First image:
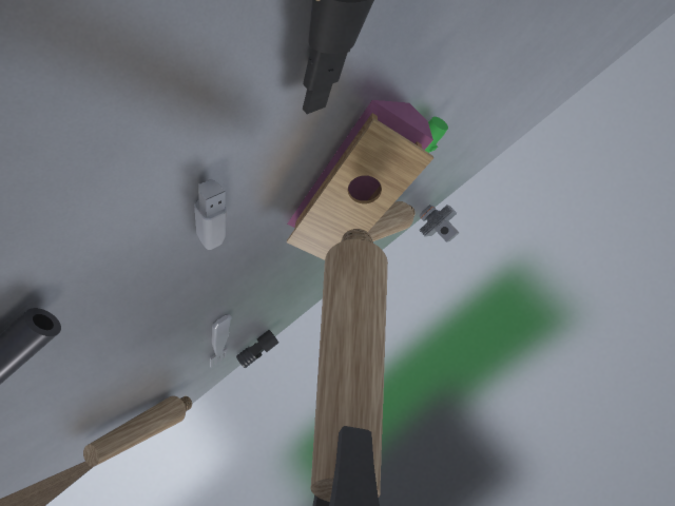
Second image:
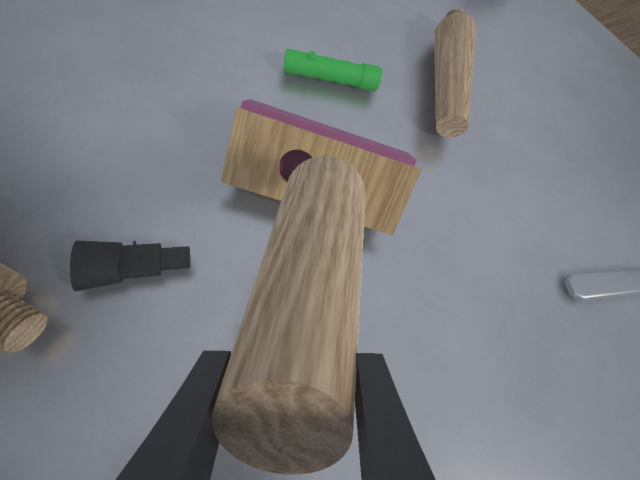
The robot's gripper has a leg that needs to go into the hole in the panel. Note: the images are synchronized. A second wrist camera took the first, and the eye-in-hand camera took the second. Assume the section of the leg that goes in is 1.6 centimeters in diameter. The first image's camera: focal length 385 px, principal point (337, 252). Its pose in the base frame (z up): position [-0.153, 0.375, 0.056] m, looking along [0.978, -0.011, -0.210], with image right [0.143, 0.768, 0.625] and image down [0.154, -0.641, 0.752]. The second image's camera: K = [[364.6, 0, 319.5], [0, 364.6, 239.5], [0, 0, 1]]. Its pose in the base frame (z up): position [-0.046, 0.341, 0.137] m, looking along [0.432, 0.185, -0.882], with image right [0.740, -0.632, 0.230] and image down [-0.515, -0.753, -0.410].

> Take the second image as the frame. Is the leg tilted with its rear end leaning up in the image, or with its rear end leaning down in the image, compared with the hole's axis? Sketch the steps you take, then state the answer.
Leading end at (327, 181)
50 mm back along its center line: (318, 234)
If it were straight, that would be at (329, 226)
The difference has a component of 7.7 px down in the image
At about 3.35 px/mm, that's 7.7 / 3.35 = 2.3 mm
Its rear end leans asin(2.3 / 50) = 3° that way, so its leading end points up in the image
=> down
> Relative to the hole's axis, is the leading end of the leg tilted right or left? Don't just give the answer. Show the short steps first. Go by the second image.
Leading end at (327, 181)
50 mm back along its center line: (318, 234)
If it were straight, that would be at (329, 226)
The difference has a component of 11.8 px left
At about 3.61 px/mm, that's 11.8 / 3.61 = 3.3 mm
Its rear end leans asin(3.3 / 50) = 4° that way, so its leading end points right
=> right
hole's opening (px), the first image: (364, 190)
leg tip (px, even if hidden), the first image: (357, 240)
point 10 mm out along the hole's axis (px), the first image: (364, 201)
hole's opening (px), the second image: (297, 168)
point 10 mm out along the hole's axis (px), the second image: (295, 173)
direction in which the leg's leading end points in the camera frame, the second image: [0.07, -0.44, 0.90]
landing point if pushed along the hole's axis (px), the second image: (327, 168)
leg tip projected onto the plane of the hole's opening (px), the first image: (357, 211)
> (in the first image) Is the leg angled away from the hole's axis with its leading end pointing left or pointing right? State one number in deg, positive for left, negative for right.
-1
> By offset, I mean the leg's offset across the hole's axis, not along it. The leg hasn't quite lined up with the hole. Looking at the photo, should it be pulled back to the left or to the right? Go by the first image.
It should be pulled back to the right.
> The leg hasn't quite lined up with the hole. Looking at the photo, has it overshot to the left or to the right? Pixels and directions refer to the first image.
It has overshot to the left.
